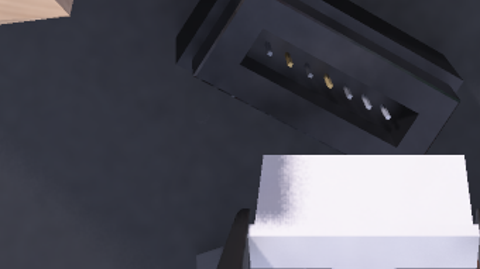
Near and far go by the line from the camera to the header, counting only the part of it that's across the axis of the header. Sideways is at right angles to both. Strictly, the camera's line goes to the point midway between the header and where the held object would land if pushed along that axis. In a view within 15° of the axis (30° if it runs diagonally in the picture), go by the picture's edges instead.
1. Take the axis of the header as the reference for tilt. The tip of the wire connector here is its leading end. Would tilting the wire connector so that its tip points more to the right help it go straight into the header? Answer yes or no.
no
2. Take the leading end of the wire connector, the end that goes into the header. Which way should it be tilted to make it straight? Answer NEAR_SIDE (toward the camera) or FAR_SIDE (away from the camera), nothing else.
FAR_SIDE
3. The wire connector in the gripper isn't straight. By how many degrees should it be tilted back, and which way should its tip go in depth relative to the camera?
14°, tip away from the camera
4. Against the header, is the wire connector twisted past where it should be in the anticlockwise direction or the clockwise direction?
anticlockwise
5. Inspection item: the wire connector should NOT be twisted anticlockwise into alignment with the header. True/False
True
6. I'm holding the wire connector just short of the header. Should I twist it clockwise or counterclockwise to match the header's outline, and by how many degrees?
Clockwise, 35 degrees.
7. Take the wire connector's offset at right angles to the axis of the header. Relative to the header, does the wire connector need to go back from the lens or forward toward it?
Forward toward the lens, 8.8 mm.
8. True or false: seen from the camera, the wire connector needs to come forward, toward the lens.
True
